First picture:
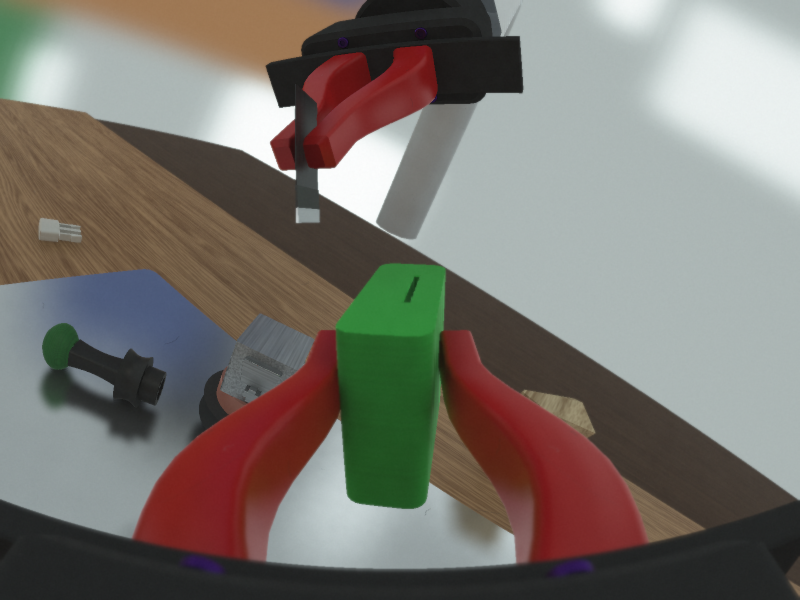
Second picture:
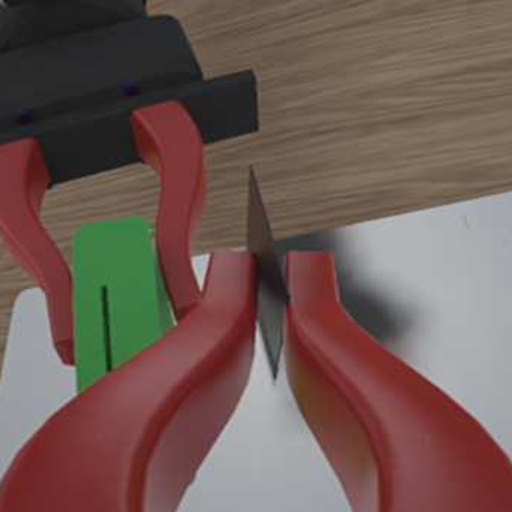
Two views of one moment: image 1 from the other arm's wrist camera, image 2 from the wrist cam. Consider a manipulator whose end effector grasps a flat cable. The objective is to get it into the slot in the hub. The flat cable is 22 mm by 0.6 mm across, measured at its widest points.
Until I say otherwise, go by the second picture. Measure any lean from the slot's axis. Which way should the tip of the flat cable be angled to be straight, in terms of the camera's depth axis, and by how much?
Toward the camera, 8.3°

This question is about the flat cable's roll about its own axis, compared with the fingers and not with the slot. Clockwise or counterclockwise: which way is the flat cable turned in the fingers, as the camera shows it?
counterclockwise

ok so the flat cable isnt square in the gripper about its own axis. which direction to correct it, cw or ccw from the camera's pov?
cw

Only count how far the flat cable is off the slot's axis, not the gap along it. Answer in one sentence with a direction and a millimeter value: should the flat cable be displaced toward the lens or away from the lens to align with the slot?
It should be displaced 19 mm away from the lens.

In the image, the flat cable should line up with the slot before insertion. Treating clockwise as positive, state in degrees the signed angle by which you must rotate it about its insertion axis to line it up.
+3.5°

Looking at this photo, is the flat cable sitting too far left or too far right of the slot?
It's sitting too far right.

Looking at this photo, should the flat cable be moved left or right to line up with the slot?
It should be moved left.

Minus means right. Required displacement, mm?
30 mm

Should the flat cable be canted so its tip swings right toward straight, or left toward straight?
Right

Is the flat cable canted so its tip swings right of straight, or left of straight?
Left

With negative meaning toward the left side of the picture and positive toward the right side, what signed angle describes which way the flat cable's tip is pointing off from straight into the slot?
-1.9°
